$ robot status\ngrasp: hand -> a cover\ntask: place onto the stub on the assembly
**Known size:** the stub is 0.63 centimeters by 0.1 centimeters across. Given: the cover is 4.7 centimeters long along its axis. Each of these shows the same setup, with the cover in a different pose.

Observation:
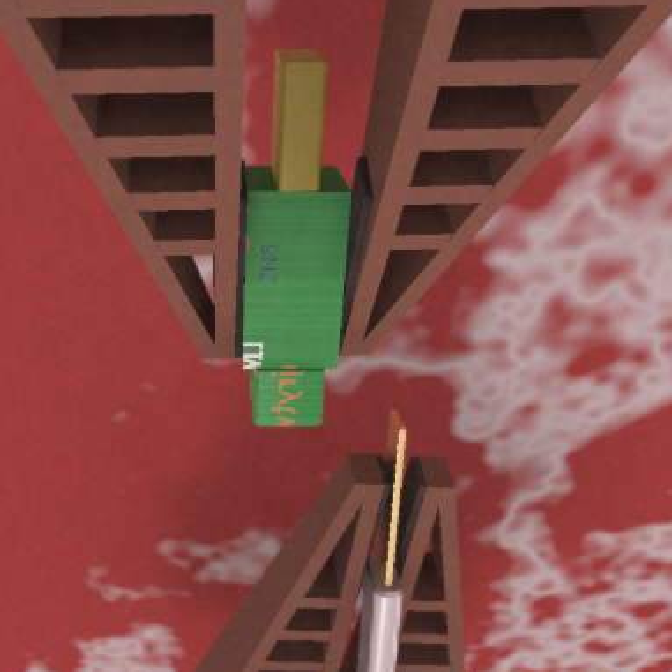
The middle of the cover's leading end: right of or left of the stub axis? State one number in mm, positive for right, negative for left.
-16.5
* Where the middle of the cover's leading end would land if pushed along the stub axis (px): [283, 412]
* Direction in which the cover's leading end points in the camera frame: [0.00, 0.89, 0.46]
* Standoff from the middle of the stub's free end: 1.9 mm

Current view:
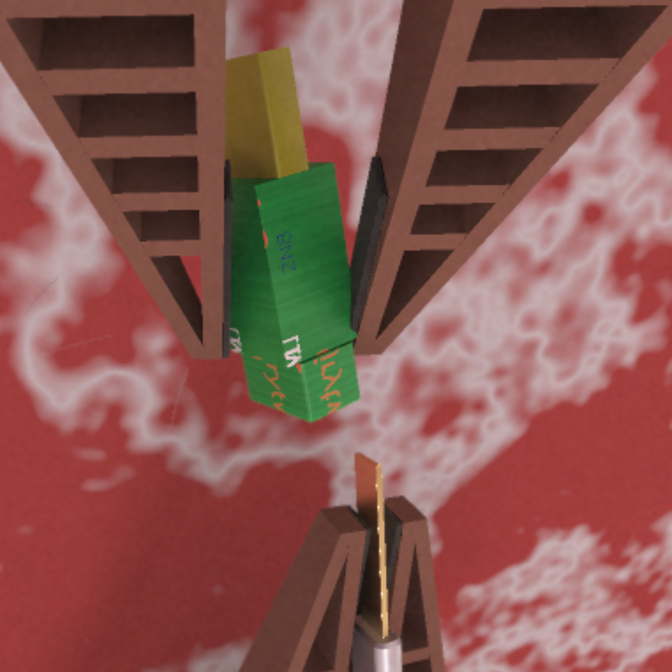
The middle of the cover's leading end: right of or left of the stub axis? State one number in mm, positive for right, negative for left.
-8.7
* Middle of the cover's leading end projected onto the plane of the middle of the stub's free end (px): [307, 461]
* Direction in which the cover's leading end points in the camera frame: [0.19, 0.92, 0.34]
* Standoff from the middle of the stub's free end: 9.5 mm

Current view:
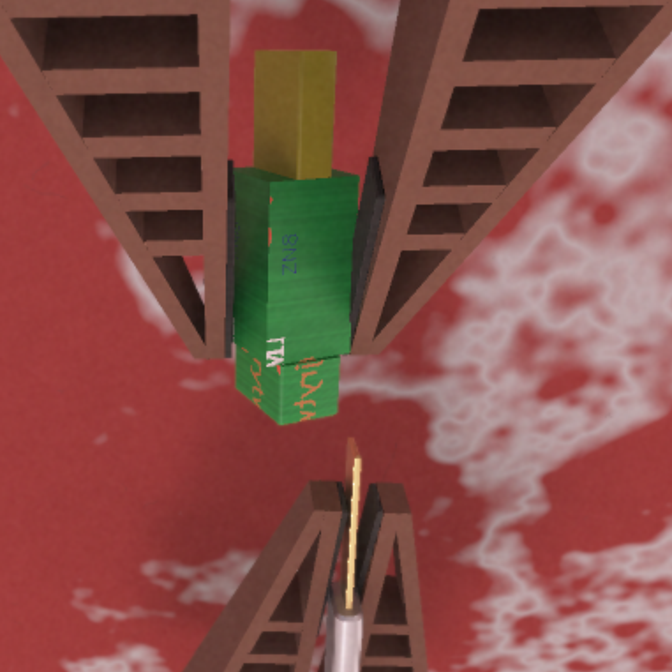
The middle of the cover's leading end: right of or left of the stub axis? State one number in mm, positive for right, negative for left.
-10.4
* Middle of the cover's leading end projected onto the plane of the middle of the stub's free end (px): [283, 447]
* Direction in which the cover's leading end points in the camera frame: [0.01, 0.93, 0.37]
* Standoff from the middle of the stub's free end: 7.7 mm

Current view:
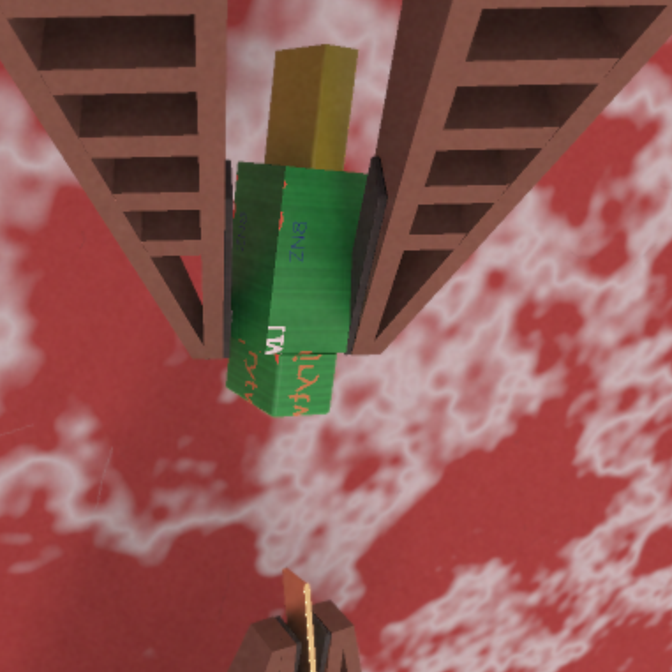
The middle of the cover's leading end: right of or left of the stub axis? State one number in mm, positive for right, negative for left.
-0.8
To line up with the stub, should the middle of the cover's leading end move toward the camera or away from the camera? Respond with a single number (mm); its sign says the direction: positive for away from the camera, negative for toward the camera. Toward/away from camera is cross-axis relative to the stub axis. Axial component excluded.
-1.7
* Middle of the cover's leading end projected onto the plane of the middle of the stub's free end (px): [289, 570]
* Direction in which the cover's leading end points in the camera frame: [-0.09, 0.96, 0.25]
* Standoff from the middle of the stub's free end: 27.4 mm
